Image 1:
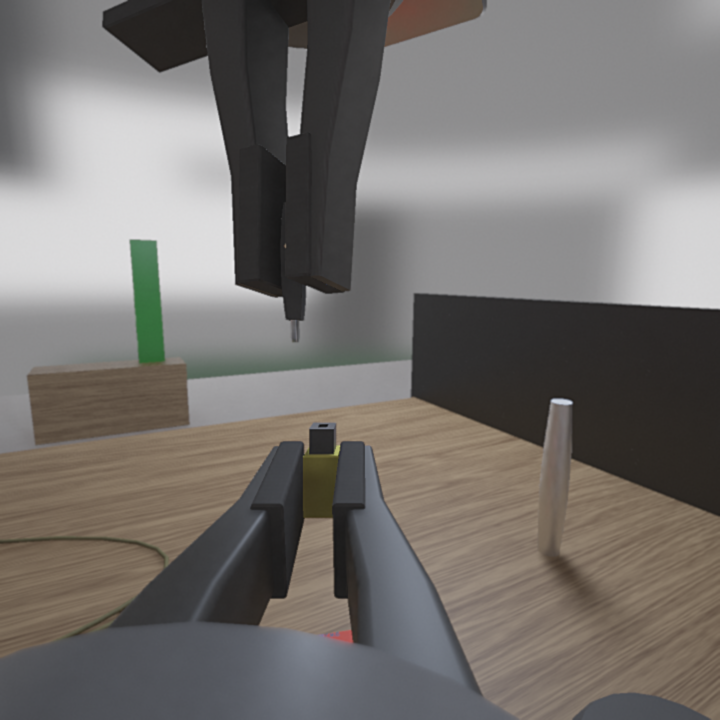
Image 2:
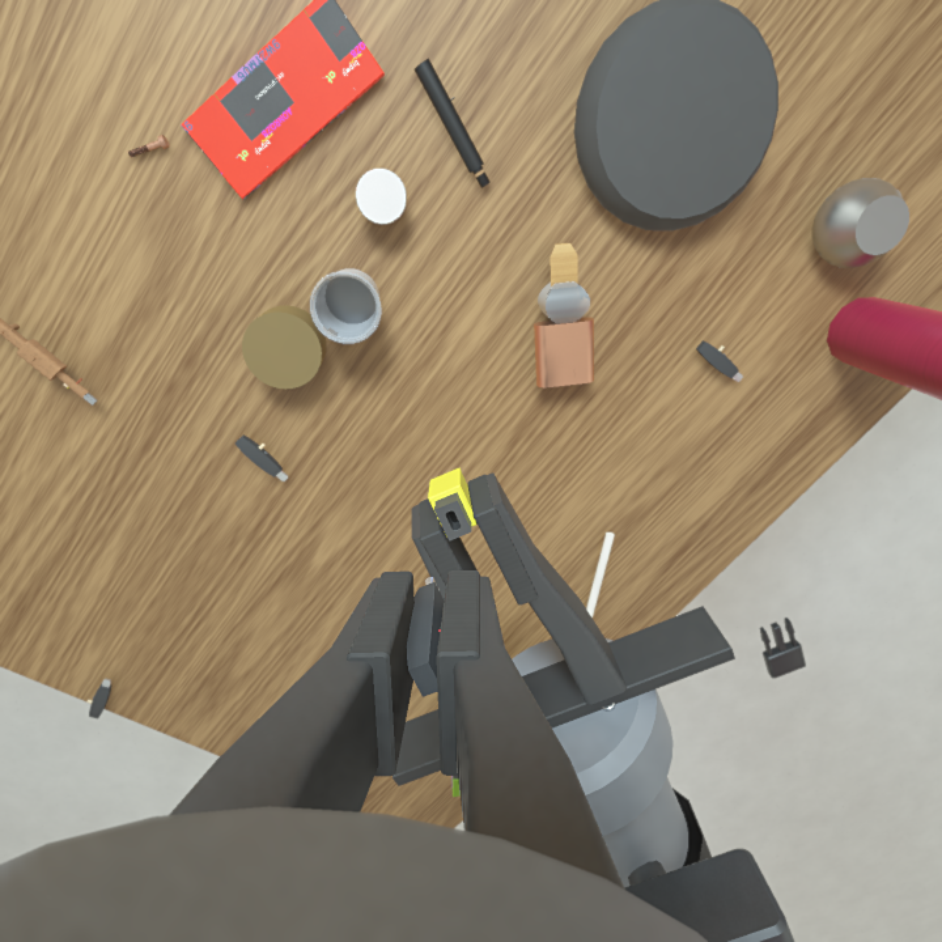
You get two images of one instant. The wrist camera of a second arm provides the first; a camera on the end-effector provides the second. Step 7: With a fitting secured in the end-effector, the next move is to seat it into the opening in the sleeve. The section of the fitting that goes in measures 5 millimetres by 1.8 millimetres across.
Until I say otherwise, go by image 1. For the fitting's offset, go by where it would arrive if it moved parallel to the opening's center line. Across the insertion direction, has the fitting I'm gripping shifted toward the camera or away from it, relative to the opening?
It has shifted toward the camera.
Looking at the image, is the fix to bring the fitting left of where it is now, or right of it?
The fix is to bring it right.
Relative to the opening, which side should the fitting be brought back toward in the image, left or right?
Right
